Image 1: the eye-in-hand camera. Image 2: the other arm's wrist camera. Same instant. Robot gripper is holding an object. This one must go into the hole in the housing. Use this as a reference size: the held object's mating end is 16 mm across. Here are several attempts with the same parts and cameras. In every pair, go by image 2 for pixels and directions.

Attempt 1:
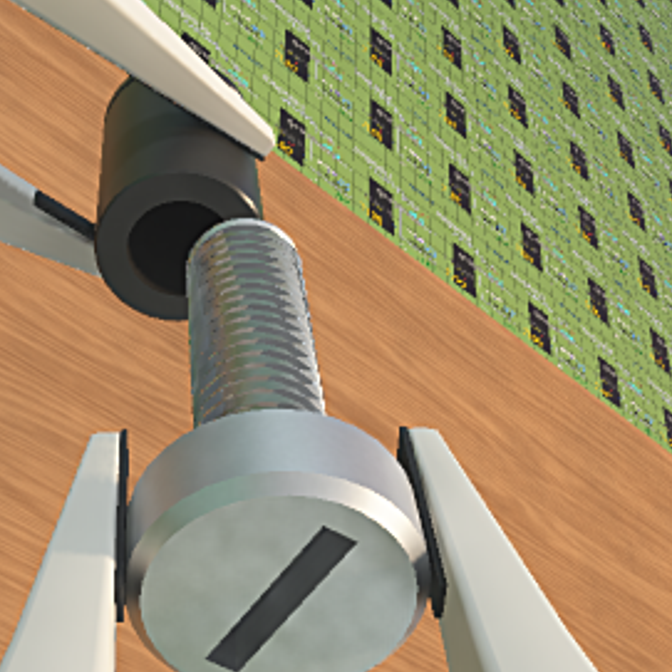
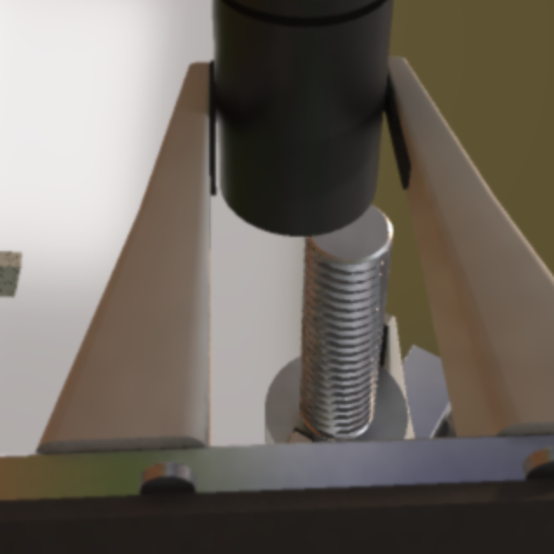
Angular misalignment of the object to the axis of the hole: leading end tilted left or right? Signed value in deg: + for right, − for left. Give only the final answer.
0

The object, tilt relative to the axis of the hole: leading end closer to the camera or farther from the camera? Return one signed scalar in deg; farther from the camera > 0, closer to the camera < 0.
0

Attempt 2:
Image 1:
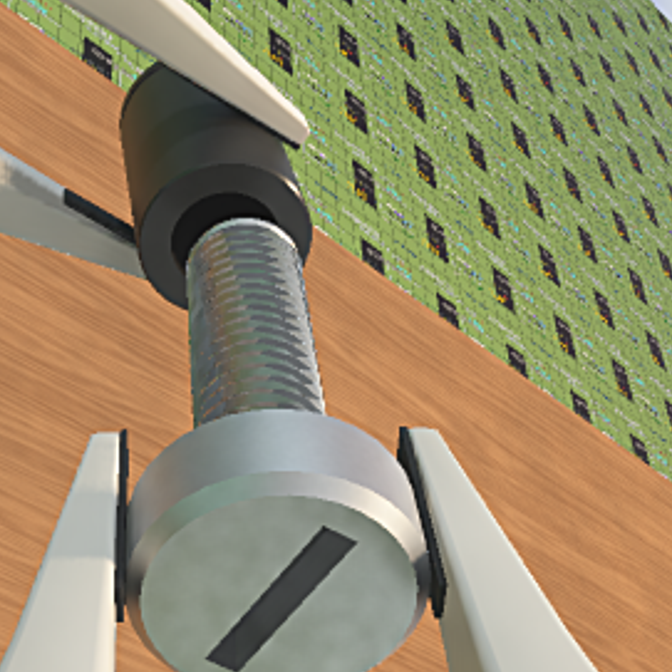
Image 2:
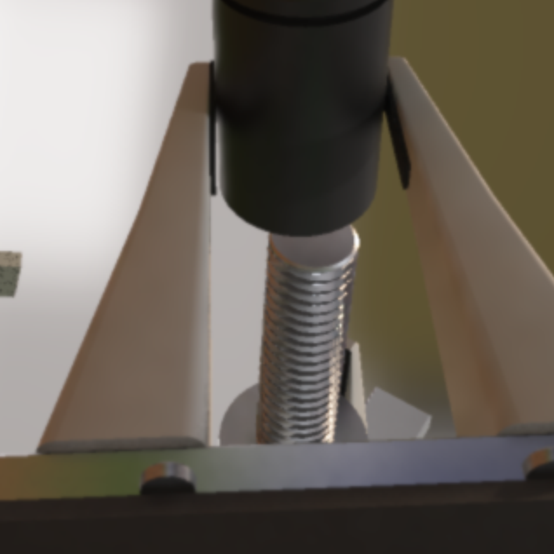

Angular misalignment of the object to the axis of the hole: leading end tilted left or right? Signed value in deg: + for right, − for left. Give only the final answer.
3

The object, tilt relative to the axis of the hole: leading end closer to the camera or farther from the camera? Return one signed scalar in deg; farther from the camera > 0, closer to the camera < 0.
4

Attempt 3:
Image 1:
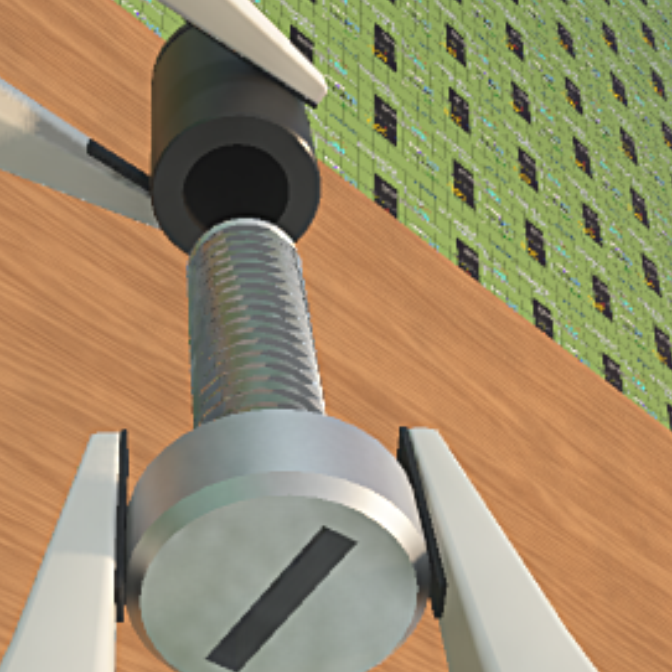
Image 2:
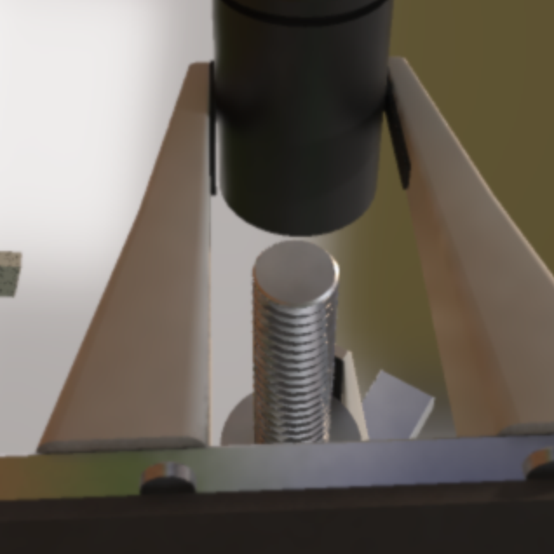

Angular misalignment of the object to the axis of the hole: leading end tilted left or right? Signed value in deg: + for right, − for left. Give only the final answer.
0

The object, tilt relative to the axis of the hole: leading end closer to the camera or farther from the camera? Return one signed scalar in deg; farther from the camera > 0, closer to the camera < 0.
0

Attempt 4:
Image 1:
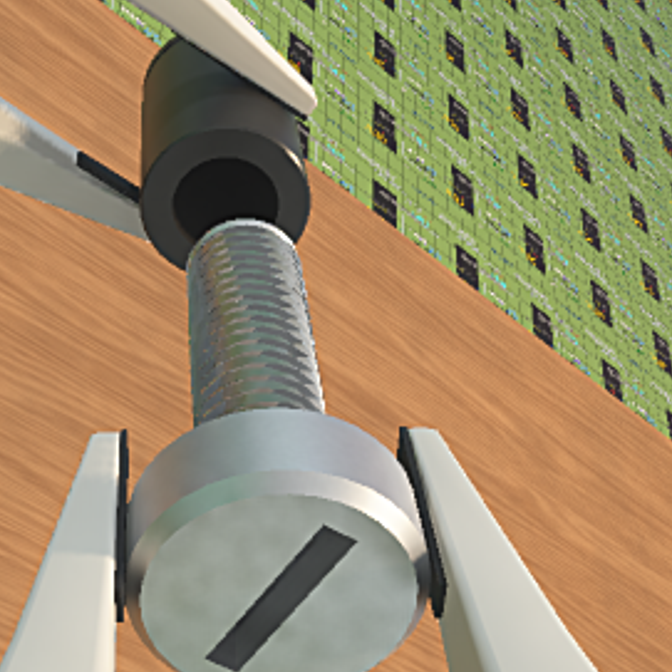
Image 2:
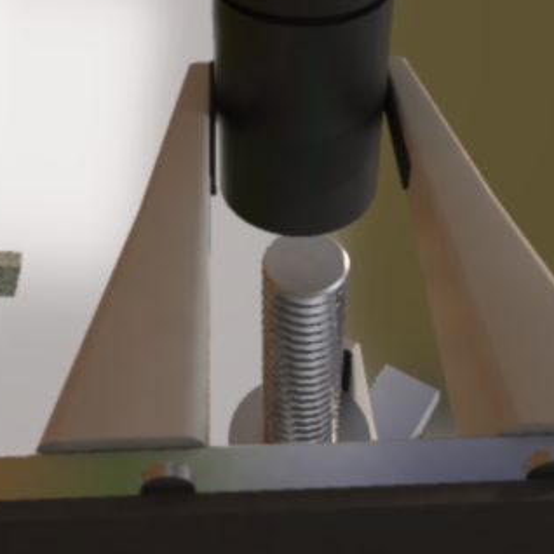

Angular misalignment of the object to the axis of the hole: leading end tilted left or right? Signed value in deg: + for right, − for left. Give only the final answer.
0

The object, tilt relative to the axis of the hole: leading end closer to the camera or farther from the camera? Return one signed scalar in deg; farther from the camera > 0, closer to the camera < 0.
0
